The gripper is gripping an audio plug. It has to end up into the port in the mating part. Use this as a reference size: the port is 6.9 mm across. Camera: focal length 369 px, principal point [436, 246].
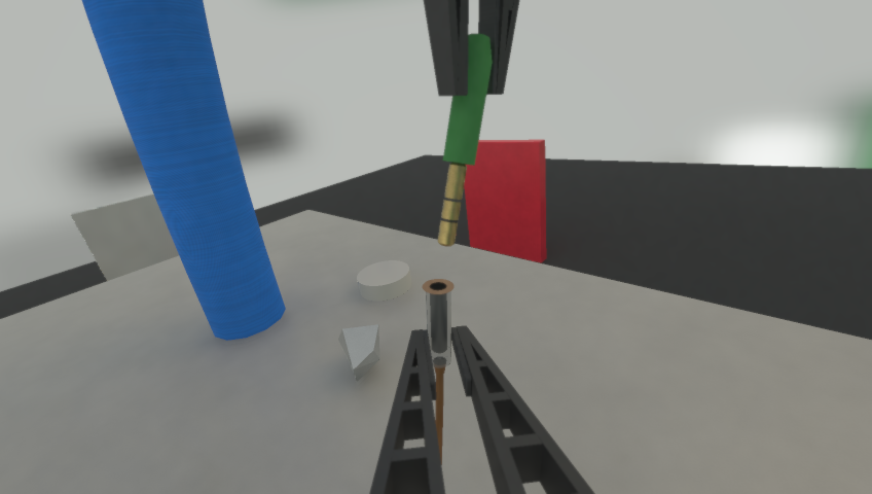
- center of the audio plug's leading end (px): [445, 245]
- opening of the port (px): [438, 286]
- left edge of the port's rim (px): [429, 286]
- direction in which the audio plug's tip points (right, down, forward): [-0.15, 0.97, 0.21]
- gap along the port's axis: 18.7 mm
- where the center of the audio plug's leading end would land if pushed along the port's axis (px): [446, 289]

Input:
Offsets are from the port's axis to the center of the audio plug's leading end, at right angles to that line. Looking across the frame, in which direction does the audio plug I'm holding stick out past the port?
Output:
To the right.

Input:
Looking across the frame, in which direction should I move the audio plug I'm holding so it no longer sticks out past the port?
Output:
To the left.

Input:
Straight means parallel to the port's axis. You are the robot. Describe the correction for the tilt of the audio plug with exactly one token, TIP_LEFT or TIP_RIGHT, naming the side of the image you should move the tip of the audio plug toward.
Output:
TIP_RIGHT

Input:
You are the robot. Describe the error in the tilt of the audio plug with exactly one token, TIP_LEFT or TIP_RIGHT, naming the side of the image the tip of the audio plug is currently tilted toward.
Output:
TIP_LEFT

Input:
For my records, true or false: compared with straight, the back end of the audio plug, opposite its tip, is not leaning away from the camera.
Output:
False

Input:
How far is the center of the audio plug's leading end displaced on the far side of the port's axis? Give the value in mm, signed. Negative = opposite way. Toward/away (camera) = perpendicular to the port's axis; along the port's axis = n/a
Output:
-2.7

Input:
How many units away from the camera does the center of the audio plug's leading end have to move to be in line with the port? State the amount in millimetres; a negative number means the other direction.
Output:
+2.7
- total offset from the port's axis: 4.1 mm
